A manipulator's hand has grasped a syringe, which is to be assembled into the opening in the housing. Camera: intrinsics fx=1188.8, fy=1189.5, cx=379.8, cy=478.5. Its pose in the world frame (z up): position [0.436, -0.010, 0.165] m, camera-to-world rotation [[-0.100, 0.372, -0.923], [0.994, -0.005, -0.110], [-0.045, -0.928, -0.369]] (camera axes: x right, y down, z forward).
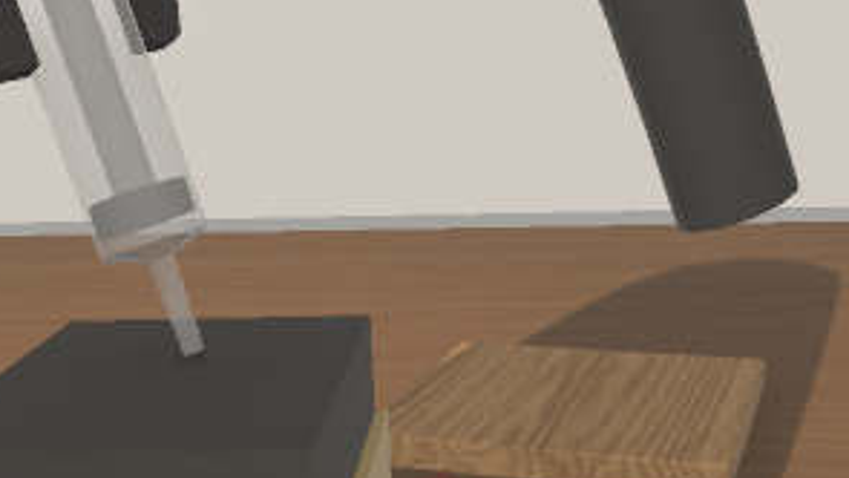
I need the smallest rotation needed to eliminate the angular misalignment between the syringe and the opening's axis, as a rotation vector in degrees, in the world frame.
[-17, 8, 0]
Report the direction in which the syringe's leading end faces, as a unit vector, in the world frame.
[0.14, 0.29, -0.95]
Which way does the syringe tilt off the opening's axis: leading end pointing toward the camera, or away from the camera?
Toward
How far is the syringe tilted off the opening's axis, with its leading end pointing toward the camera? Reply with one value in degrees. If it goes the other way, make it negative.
12
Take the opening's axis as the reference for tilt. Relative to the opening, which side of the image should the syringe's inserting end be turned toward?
Left
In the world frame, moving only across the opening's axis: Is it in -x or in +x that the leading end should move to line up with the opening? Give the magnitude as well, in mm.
-x, 2.9 mm
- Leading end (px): (194, 352)
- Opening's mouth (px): (190, 354)
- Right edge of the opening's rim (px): (205, 353)
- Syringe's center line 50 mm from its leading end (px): (101, 96)
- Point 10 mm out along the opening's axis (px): (185, 304)
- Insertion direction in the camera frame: [0.05, 0.93, 0.37]
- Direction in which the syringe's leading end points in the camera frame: [0.31, 0.93, 0.19]
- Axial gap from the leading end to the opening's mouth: 1.3 mm
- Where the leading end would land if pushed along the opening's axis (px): (195, 358)
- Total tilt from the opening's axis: 18°
